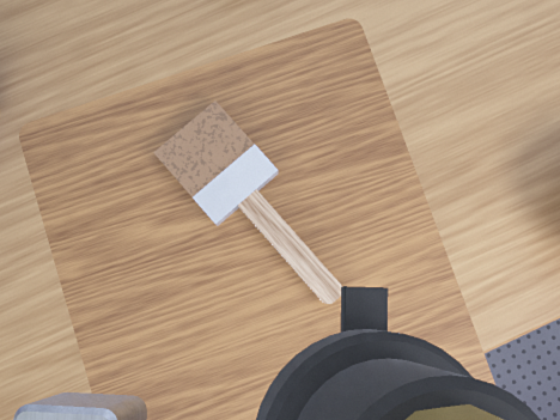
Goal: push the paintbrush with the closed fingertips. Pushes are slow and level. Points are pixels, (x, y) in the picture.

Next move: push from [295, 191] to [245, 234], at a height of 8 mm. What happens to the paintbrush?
It slides, and turns clockwise by about 30° (seen from above).
